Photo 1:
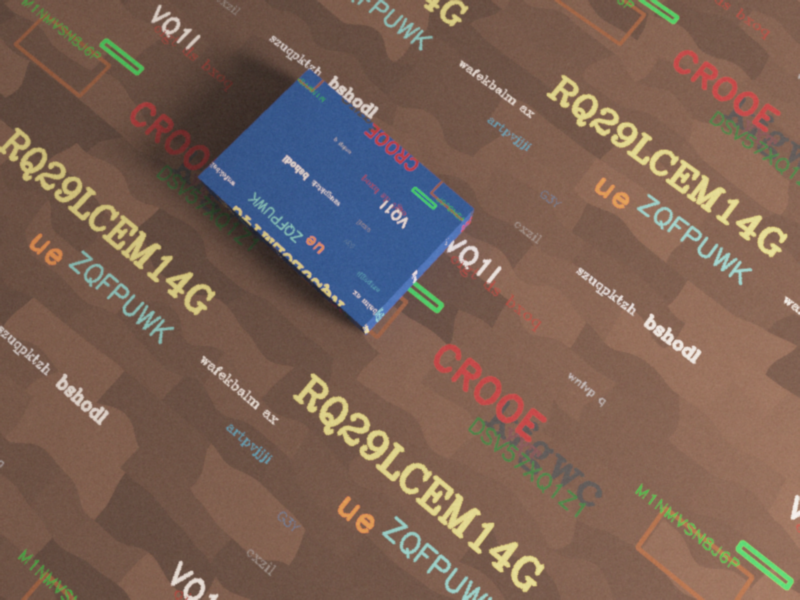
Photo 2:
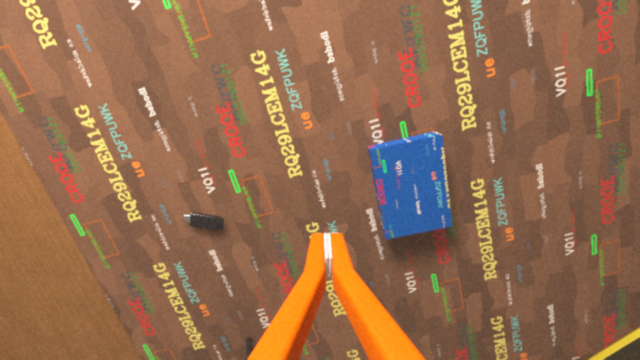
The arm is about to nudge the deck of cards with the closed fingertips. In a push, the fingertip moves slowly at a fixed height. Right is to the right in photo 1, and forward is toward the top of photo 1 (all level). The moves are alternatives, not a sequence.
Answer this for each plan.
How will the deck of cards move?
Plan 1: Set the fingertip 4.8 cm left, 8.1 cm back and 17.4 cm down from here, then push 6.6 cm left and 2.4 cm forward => It slides, and turns clockwise by about 40° (seen from above).
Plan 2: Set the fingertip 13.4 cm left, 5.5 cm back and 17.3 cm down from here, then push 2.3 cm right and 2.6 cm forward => It slides, and turns clockwise by about 15° (seen from above).
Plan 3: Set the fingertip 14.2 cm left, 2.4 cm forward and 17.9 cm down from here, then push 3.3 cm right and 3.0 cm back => It slides along with almost no turn.
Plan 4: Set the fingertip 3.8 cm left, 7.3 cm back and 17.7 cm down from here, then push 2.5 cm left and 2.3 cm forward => It slides along with almost no turn.
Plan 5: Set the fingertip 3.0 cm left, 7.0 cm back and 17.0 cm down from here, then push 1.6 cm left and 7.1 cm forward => It slides, and turns counterclockwise by about 35° (seen from above).
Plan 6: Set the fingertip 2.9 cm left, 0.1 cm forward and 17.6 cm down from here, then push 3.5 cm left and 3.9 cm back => It slides, and turns clockwise by about 25° (seen from above).
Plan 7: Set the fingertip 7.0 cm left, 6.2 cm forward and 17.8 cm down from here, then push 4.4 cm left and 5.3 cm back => It slides, and turns counterclockwise by about 25° (seen from above).
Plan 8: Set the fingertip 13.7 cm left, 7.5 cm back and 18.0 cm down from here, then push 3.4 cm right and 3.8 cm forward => It slides along with almost no turn.
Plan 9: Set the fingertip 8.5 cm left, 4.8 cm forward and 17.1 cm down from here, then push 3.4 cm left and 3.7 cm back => It slides, and turns counterclockwise by about 25° (seen from above).
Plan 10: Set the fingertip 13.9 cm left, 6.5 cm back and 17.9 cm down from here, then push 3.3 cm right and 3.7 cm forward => It slides, and turns clockwise by about 15° (seen from above).
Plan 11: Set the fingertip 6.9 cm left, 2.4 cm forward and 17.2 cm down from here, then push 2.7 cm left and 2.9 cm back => It slides, and turns counterclockwise by about 20° (seen from above).
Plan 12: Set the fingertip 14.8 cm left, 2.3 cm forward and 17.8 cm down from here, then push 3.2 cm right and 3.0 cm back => It slides along with almost no turn.
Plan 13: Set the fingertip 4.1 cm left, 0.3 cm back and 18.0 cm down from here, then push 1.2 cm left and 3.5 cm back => It slides, and turns clockwise by about 25° (seen from above).
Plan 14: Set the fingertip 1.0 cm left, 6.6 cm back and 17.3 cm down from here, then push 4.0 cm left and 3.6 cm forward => It slides, and turns counterclockwise by about 10° (seen from above).
